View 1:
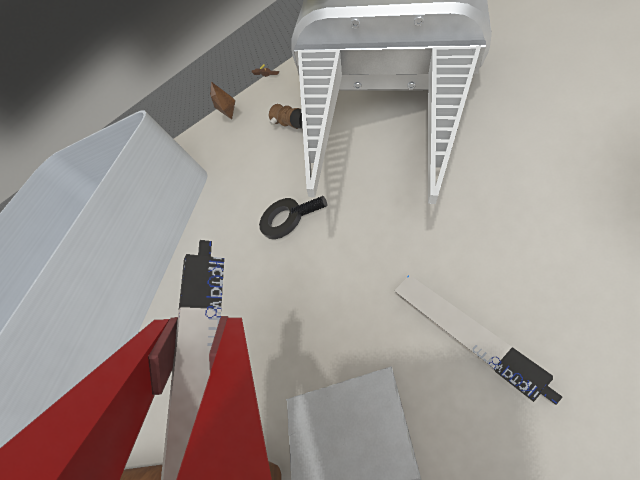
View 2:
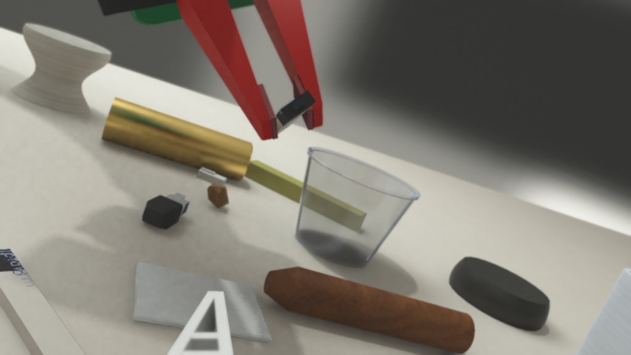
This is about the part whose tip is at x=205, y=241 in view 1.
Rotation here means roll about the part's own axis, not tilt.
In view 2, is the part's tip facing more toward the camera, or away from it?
Toward
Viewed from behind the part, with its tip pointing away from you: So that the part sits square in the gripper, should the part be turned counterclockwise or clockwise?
Counterclockwise
